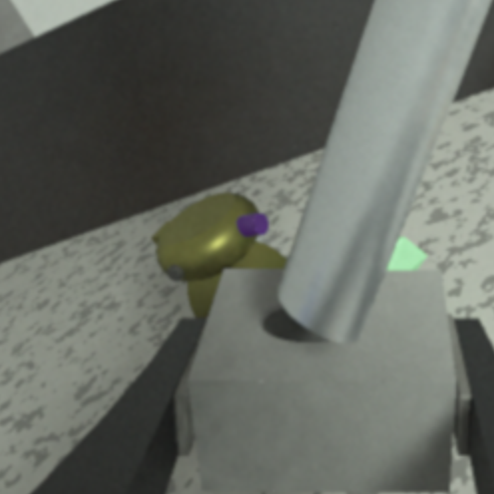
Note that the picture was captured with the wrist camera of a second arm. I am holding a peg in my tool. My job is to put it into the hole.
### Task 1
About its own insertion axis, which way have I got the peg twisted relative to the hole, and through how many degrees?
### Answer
Clockwise, through 43 degrees.

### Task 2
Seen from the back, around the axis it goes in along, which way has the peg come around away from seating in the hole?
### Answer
Clockwise

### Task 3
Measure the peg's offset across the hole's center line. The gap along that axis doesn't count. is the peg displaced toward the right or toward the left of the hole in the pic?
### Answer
toward the right

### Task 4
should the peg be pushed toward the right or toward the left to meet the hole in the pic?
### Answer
toward the left

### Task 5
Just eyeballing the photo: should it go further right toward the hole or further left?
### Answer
It should go further left.

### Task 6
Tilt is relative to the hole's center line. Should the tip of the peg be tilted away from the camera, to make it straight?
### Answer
Yes

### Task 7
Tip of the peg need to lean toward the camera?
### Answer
No

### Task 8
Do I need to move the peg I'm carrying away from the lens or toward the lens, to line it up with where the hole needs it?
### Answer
I need to move it away from the lens.

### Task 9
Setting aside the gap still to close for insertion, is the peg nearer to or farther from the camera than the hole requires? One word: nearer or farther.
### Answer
nearer

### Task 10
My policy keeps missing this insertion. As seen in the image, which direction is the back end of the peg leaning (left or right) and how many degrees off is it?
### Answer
Right, 19 degrees
